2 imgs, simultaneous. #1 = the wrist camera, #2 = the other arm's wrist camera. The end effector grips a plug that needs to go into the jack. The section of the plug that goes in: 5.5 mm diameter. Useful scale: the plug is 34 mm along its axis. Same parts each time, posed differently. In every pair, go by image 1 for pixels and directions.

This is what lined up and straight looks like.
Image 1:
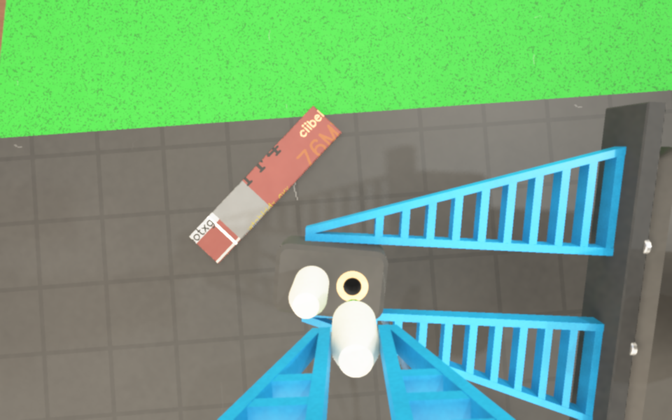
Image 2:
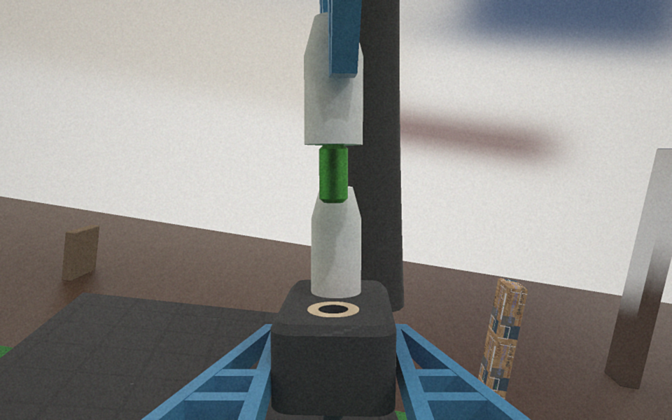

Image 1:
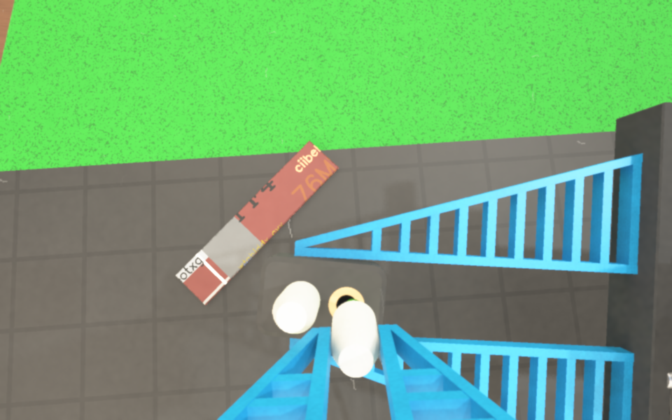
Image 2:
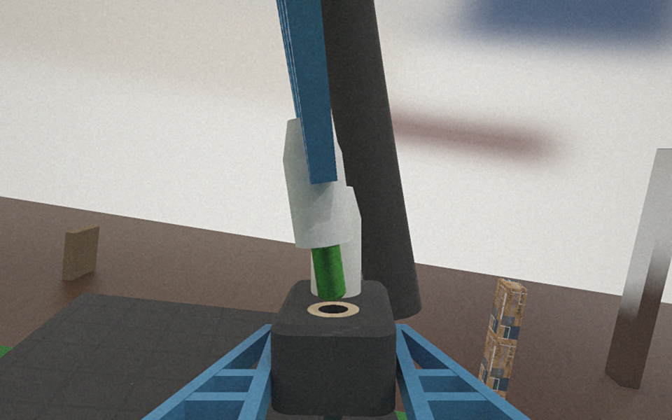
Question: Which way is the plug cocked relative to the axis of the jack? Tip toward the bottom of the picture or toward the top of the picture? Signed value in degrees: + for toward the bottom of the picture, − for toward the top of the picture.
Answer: -8.1
